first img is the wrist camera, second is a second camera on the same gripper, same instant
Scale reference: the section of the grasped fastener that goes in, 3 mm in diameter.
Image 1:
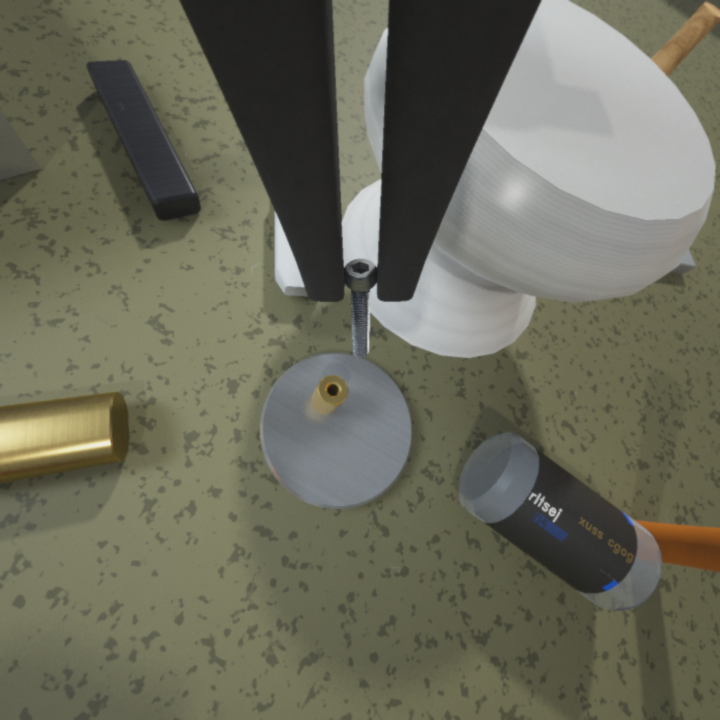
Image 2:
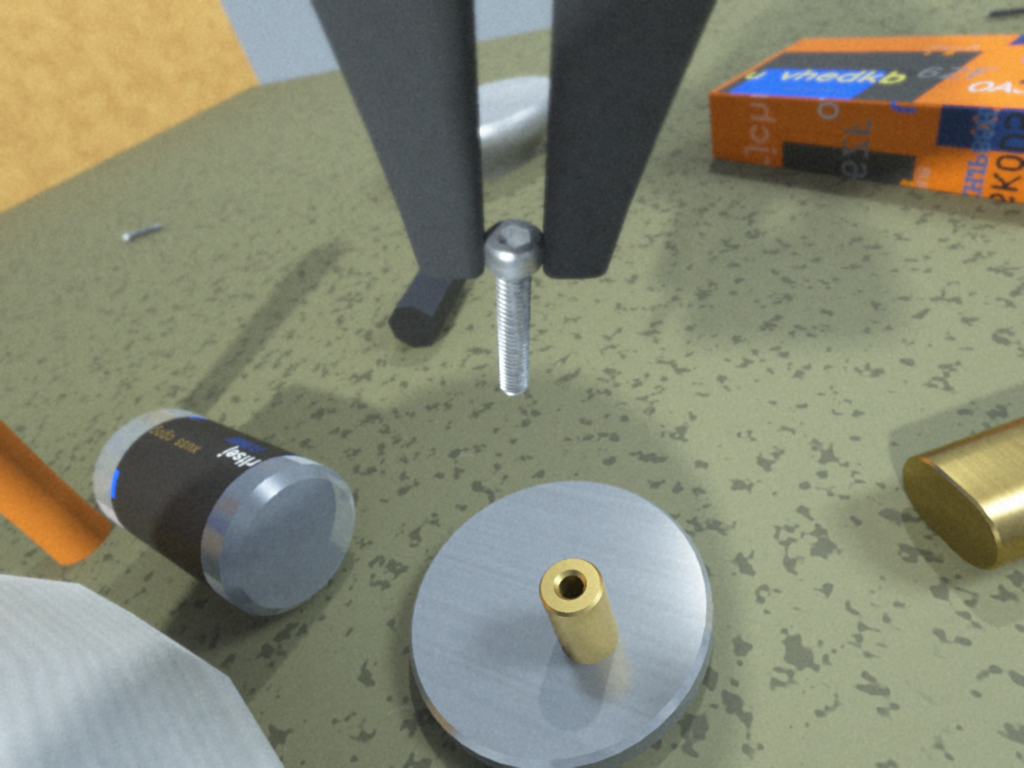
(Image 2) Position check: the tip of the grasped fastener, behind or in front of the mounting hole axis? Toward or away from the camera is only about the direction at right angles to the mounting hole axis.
behind
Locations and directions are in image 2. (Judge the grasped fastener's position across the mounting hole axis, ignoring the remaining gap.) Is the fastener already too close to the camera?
No
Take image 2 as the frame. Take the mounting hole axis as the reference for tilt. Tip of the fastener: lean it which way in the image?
Right
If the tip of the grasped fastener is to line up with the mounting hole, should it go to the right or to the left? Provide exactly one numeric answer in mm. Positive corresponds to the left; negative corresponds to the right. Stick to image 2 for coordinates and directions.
1.6
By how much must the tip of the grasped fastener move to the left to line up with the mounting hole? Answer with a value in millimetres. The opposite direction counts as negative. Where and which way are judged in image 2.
1.6
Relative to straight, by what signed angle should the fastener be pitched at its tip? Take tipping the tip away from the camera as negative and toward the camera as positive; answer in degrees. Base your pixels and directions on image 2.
+18°
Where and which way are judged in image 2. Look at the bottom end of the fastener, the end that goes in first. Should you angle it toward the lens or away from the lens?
toward
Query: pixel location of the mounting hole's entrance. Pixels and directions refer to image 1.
[333, 389]
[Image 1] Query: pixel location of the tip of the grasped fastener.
[360, 351]
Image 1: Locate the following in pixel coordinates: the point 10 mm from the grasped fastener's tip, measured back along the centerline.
[360, 314]
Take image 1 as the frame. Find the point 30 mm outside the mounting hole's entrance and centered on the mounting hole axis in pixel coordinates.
[362, 349]
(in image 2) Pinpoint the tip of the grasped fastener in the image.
[513, 384]
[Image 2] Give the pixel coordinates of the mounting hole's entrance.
[570, 584]
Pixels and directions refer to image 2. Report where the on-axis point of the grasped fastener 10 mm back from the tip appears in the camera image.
[513, 318]
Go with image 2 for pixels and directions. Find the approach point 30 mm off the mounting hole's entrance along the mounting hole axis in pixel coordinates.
[510, 421]
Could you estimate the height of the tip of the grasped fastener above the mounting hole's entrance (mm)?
33.2 mm
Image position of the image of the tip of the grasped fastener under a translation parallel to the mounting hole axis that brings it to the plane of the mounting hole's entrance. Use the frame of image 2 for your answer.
[578, 570]
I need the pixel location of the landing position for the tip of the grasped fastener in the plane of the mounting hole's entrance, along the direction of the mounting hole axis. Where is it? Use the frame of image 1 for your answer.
[328, 395]
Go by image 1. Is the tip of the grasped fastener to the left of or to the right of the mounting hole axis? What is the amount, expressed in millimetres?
left, 1.2 mm
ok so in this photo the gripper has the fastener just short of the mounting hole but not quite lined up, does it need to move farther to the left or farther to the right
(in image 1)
farther to the right
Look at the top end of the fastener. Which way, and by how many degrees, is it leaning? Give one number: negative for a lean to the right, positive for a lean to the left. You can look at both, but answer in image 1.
+14°
